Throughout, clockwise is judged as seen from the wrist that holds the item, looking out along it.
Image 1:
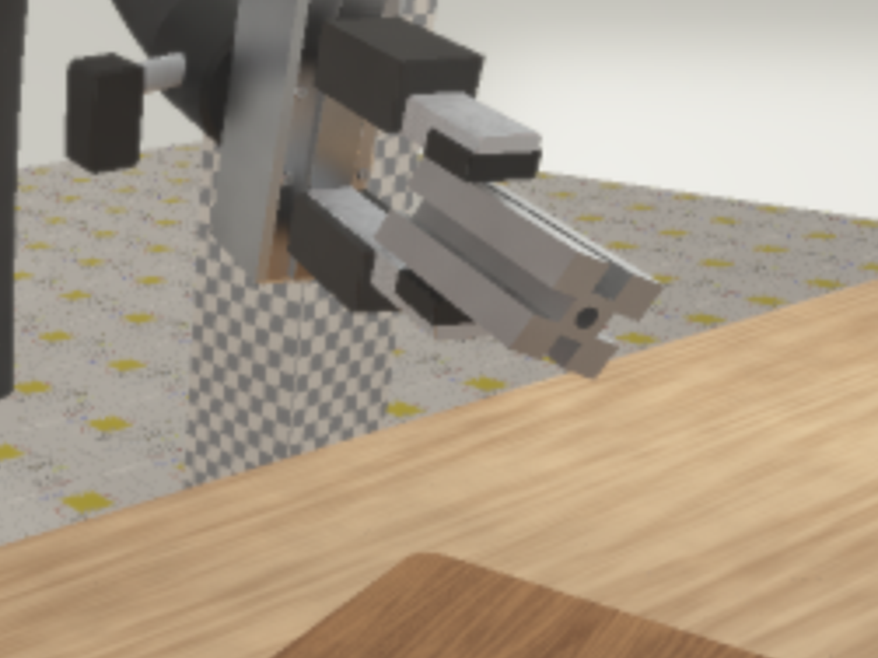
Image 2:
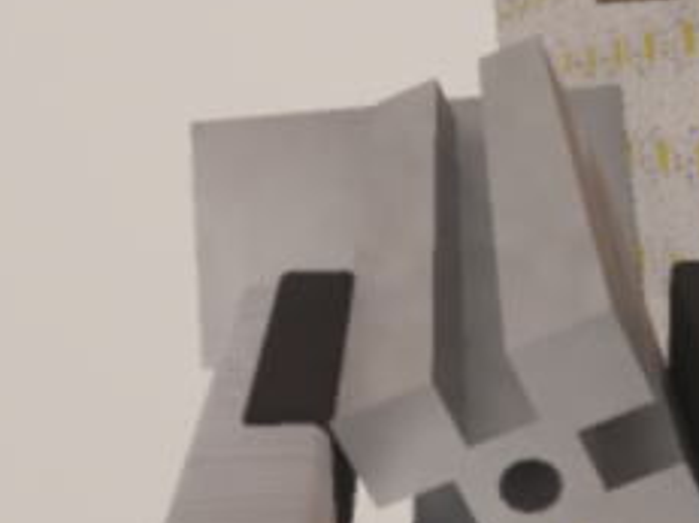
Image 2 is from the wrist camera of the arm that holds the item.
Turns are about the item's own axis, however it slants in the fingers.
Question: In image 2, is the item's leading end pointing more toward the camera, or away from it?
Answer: away

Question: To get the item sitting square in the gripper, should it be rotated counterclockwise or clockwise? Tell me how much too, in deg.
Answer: 23° clockwise

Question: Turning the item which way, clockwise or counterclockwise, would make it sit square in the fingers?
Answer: clockwise
